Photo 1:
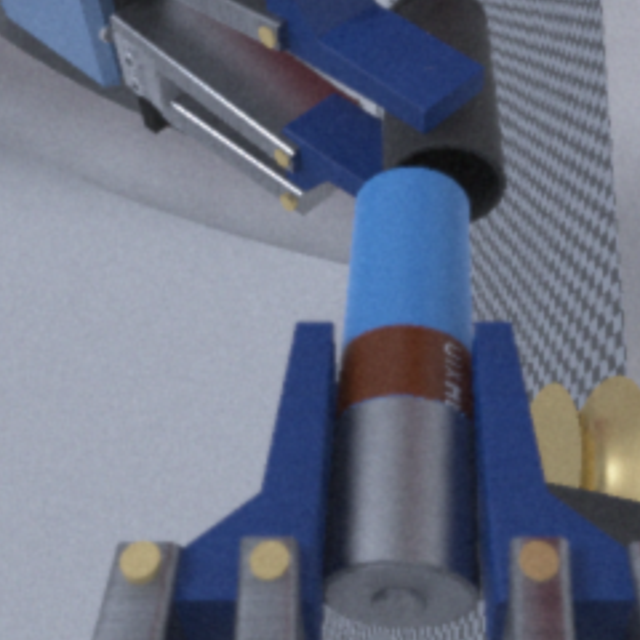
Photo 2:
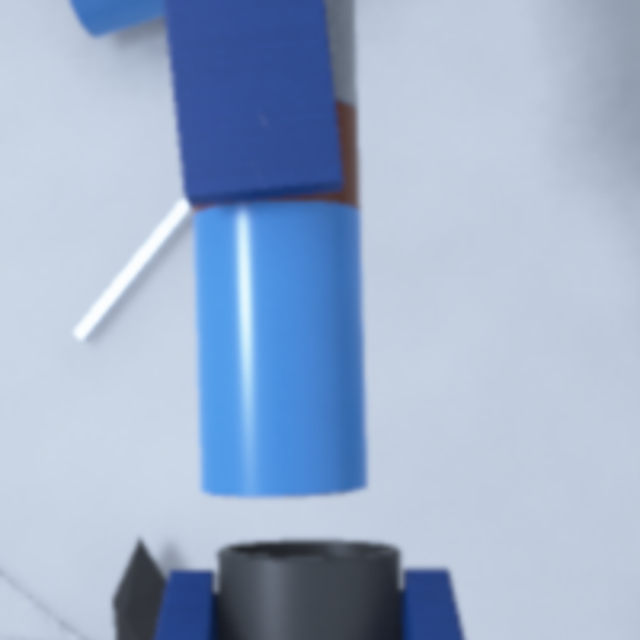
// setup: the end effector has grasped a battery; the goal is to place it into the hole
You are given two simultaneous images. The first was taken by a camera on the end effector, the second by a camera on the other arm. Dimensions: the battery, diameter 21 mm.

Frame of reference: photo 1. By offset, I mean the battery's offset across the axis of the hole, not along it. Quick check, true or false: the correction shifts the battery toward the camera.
False

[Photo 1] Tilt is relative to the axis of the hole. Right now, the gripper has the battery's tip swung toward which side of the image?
Right

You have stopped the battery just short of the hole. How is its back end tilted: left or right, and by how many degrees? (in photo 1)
Left, 1.9°

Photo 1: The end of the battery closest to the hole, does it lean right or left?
It leans right.

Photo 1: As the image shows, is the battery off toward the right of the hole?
No

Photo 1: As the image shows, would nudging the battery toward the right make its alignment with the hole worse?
No
